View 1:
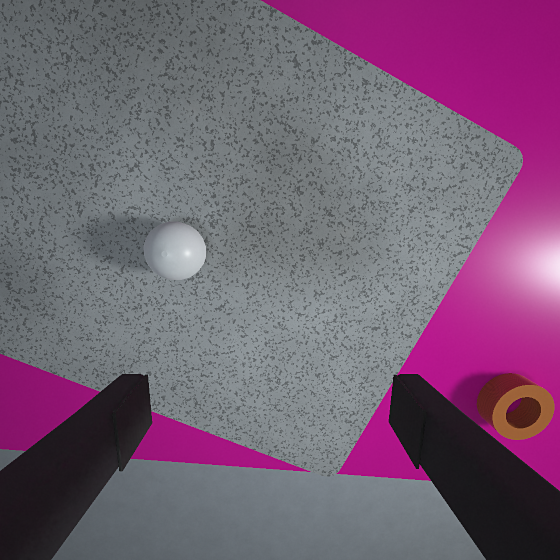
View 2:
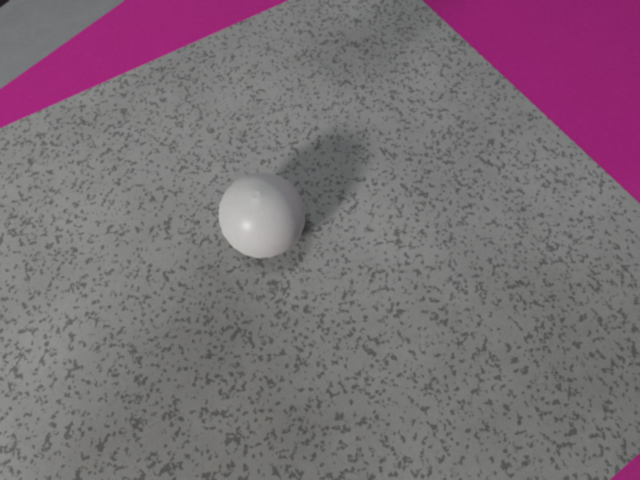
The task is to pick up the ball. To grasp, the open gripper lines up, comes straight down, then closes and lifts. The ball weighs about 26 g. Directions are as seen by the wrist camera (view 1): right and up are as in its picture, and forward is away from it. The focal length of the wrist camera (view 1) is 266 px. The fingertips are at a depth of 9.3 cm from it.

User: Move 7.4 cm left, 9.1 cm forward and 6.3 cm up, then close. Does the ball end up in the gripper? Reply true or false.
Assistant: false

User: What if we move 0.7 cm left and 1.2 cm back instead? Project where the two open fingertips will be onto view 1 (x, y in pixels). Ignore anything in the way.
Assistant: [108, 416] and [384, 415]

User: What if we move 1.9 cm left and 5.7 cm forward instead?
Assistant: [166, 353] and [316, 353]

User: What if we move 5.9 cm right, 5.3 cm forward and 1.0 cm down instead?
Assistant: [306, 373] and [458, 373]
